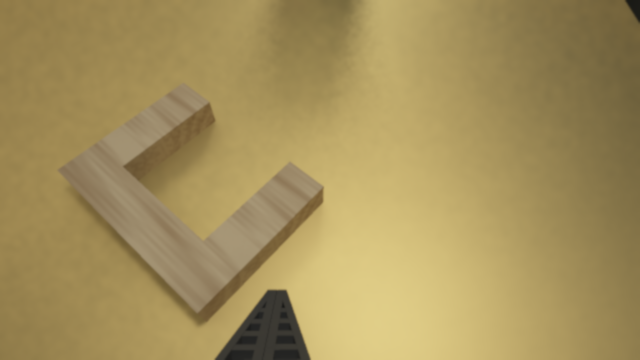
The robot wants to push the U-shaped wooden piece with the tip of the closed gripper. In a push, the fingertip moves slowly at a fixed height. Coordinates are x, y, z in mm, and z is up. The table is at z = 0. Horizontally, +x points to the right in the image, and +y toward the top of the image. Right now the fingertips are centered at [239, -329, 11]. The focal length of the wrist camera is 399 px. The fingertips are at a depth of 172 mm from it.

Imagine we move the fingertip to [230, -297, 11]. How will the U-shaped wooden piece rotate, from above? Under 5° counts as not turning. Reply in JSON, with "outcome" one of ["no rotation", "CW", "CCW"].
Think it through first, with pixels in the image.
The push goes from [277, 297] to [260, 227].
In the image, it goes mostly up.
The center of mass is at [181, 196].
The push's line passes right of the center of mass.
Pushing up, right of the center of mass, turns it counterclockwise.
Answer: {"outcome": "CCW"}
